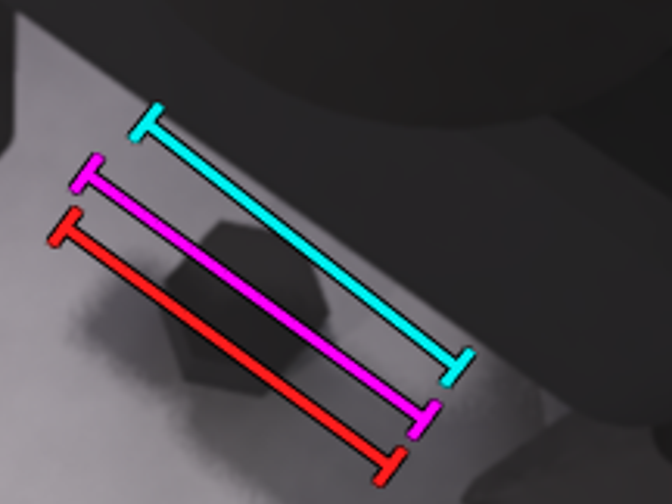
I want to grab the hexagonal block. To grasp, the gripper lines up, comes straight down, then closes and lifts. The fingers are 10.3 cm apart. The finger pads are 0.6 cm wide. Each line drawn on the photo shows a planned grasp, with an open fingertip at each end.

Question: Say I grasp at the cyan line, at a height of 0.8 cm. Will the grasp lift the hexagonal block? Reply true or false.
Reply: false
